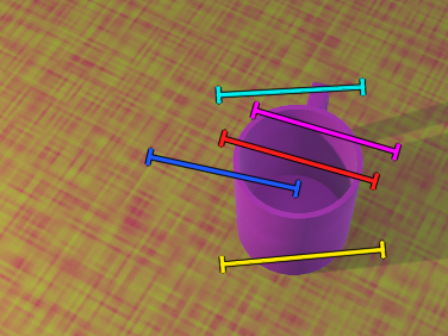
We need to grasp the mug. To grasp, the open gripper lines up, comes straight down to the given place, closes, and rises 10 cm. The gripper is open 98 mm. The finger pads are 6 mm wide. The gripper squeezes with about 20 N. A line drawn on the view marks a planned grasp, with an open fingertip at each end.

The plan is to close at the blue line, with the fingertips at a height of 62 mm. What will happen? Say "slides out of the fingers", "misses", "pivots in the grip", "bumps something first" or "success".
success
